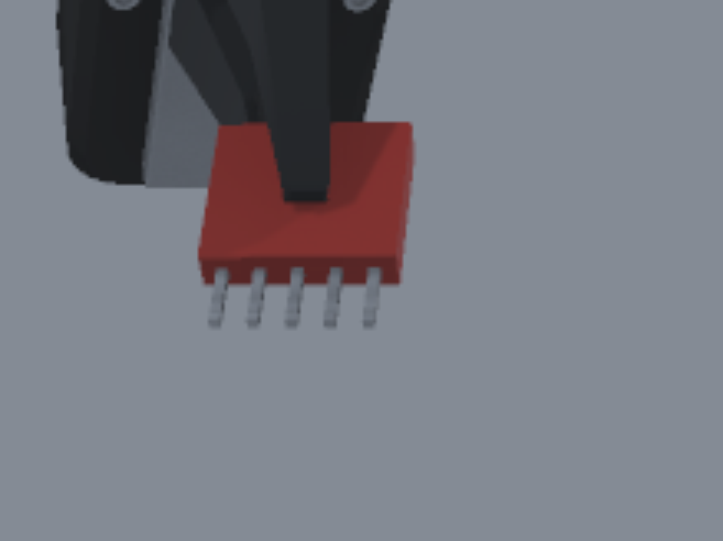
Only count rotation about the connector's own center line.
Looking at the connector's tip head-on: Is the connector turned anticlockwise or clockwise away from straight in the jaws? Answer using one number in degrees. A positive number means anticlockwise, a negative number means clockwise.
14

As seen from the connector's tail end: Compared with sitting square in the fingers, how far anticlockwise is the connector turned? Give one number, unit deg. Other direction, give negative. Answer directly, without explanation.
-14

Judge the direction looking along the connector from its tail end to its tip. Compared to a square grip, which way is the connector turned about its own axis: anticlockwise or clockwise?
clockwise
